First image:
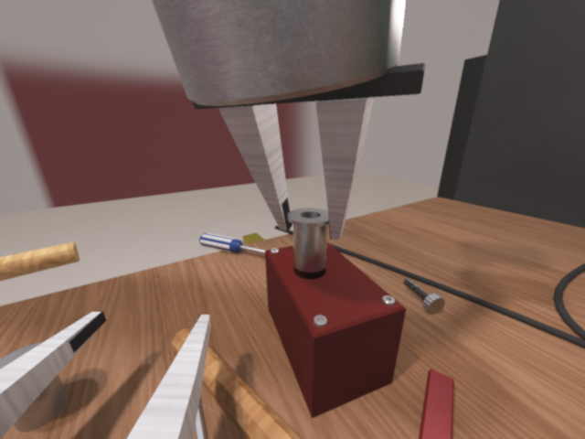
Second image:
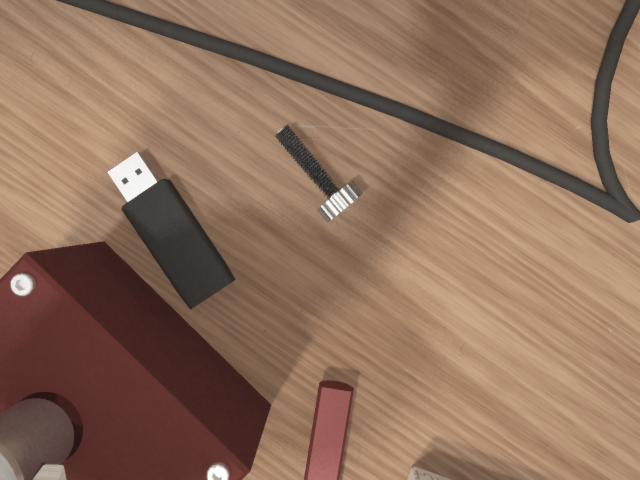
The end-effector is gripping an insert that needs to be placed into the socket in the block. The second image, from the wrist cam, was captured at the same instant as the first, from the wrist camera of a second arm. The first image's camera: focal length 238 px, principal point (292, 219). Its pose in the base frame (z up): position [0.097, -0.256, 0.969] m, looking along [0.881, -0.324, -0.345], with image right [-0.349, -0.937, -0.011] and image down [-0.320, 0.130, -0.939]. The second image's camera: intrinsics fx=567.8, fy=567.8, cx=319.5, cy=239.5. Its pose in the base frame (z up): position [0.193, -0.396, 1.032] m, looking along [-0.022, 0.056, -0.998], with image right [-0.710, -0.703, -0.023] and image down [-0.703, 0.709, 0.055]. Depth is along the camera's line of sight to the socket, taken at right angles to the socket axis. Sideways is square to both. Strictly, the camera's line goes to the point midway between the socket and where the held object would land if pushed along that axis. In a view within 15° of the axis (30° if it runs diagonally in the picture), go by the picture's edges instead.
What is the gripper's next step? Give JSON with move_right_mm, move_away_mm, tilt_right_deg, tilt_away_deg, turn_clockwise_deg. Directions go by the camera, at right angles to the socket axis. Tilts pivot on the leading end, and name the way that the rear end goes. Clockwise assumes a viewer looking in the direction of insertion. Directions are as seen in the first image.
{"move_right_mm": 0.0, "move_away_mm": 0.0, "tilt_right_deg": 0, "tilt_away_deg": 0, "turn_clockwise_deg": 0}
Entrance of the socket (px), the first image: (309, 269)
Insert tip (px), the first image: (309, 263)
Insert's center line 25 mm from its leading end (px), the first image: (310, 222)
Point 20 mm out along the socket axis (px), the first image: (310, 238)
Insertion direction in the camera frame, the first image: [0.01, 0.94, 0.35]
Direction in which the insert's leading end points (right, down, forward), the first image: [0.01, 0.94, 0.35]
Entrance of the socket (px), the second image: (45, 428)
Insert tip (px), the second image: (37, 435)
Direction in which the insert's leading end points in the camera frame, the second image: [0.02, -0.05, 1.00]
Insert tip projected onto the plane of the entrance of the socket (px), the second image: (45, 428)
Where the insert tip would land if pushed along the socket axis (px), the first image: (309, 269)
